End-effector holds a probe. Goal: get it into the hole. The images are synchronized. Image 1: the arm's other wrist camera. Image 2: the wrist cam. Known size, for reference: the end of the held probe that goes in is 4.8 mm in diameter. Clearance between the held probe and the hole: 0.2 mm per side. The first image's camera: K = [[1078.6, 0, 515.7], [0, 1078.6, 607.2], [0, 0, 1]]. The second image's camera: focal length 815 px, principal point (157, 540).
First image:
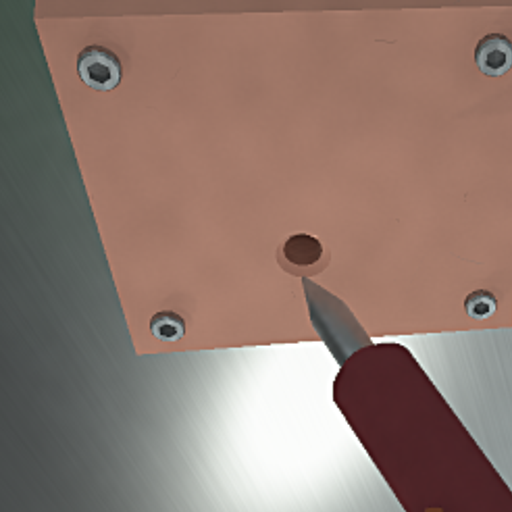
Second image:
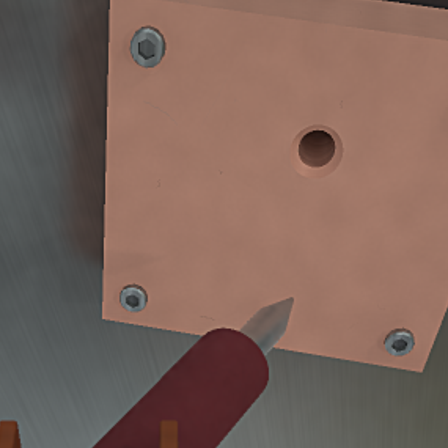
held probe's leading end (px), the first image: (303, 278)
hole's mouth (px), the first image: (303, 255)
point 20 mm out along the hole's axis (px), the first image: (315, 359)
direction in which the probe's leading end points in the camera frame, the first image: [-0.51, -0.74, 0.43]
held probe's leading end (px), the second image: (291, 299)
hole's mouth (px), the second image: (316, 152)
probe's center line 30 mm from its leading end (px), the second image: (186, 414)
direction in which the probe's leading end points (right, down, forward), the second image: [0.51, -0.63, 0.59]
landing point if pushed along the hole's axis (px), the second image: (300, 233)
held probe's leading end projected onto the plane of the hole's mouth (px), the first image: (292, 178)

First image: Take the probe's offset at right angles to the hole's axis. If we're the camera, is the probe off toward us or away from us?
toward us

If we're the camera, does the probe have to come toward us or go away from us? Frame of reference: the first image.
away from us

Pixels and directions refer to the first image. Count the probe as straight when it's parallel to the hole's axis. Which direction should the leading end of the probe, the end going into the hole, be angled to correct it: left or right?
right

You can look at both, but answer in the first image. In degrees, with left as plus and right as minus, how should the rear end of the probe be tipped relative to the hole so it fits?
+20°

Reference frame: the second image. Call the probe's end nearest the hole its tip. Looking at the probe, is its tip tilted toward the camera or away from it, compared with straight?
away

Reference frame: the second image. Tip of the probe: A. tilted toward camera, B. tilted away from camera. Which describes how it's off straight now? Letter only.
B
